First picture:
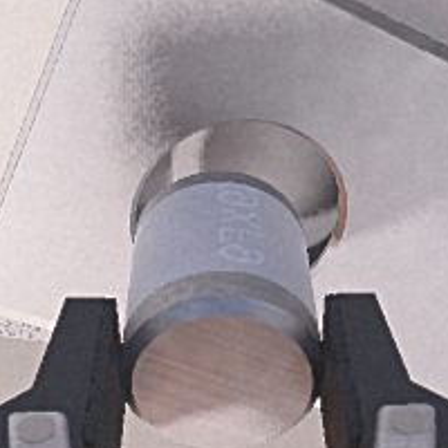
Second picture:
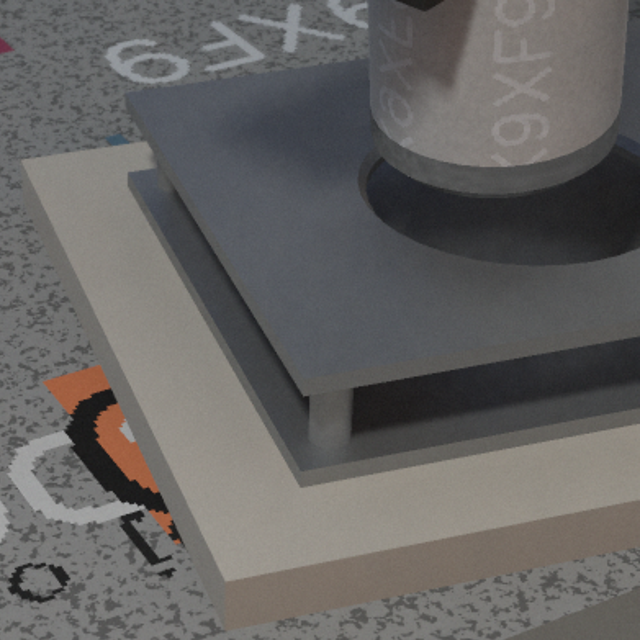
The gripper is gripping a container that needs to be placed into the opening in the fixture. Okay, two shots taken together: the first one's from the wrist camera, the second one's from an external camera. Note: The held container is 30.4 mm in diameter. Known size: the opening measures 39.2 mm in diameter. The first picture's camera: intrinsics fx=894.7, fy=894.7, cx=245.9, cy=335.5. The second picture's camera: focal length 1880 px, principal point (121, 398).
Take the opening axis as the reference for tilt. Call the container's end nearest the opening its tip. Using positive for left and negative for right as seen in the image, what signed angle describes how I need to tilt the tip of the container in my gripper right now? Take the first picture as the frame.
7°

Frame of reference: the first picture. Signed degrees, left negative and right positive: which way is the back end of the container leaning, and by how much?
-7°
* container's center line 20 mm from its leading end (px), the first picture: (221, 307)
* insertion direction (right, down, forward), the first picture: [-0.15, -0.61, 0.78]
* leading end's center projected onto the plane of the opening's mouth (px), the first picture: (214, 218)
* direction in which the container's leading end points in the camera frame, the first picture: [-0.03, -0.63, 0.78]
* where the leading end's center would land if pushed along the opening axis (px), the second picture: (487, 193)
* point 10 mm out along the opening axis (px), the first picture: (248, 250)
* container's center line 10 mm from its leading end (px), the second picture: (494, 69)
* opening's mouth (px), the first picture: (240, 221)
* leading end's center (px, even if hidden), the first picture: (219, 240)
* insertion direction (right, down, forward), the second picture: [0.03, 0.82, 0.57]
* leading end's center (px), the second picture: (493, 138)
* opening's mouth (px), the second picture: (518, 183)
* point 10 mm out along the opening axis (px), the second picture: (525, 113)

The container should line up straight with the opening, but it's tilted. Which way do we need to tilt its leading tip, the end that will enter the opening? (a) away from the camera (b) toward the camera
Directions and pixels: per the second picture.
b

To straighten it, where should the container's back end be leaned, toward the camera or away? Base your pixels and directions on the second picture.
It should be leaned away from the camera.
